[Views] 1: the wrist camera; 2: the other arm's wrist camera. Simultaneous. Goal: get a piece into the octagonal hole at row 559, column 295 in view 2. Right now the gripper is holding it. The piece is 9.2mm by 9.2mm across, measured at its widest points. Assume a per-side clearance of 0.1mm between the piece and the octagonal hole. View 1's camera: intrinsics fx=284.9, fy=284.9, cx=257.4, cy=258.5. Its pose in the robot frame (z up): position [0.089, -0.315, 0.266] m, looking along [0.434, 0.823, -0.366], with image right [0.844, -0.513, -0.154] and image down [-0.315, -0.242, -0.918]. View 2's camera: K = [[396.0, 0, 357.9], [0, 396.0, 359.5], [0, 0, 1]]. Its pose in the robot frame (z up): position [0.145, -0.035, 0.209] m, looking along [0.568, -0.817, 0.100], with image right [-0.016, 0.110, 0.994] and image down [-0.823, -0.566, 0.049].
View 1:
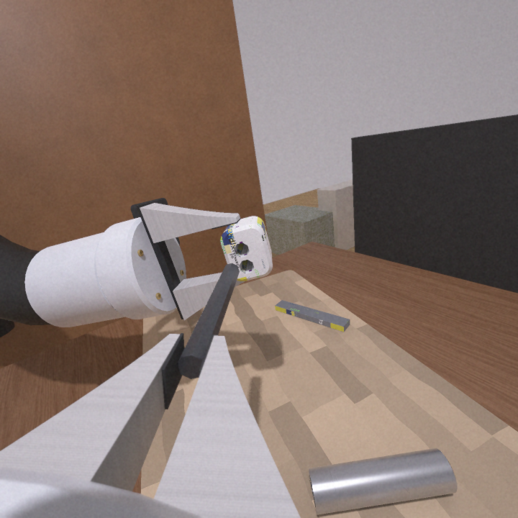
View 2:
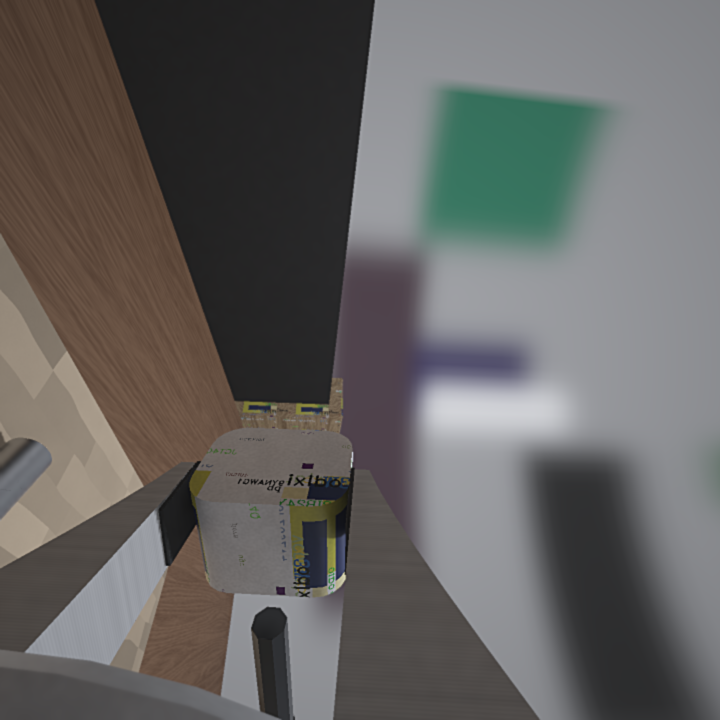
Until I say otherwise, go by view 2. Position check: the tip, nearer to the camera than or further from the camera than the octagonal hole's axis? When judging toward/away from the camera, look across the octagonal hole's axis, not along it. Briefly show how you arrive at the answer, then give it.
View 2: tip at (269, 622), octagonal hole at (295, 559)
View 1: tip at (231, 270), octagonal hole at (241, 250)
Let g be the gap along the axis, d the offset away from view 2's camera, and s the offset to the right in view 2
s ≈ -8.2 mm
In view 2 it looks 14.4 mm out along the axis: 0.65 g - 0.76 d - 0.04 s = 14.4
In view 1 it looks -2.6 mm across the axis (right is positive): 0.97 d - 0.26 s = -2.6
Solving: g = 15.9 mm, d = -4.9 mm
Final answer: Nearer
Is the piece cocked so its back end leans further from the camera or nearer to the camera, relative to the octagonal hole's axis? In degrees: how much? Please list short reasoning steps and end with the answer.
Tip at (269, 622)
30 mm back along its center line: (275, 691)
If it were straight, that would be at (275, 686)
The difference has a component of 4.2 px nearer to the camera
At about 3.71 px/mm, that's 4.2 / 3.71 = 1.1 mm
Its back end leans asin(1.1 / 30) = 2° that way, so its tip points further from the camera
Final answer: 2° nearer
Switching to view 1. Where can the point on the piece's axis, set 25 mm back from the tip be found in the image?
(224, 287)
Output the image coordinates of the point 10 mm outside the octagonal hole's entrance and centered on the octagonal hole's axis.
(240, 254)
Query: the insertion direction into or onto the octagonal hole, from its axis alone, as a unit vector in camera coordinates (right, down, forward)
[0.02, -0.32, 0.95]
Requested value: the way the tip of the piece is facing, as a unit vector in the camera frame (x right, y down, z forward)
[0.06, -0.32, 0.94]
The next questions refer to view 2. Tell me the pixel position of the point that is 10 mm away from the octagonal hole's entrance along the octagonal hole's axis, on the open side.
(296, 585)
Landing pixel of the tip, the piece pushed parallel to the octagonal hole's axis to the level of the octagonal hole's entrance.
(265, 581)
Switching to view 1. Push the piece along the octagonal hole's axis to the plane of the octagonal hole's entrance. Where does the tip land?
(234, 261)
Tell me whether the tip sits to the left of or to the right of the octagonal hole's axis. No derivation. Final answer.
Left
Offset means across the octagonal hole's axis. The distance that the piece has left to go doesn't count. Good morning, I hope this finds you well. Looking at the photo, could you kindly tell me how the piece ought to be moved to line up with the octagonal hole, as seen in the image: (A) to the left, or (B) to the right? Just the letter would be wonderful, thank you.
B
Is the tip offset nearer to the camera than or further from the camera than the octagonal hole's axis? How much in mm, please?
9.2 mm further
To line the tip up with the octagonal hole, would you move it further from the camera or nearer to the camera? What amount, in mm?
9.2 mm nearer
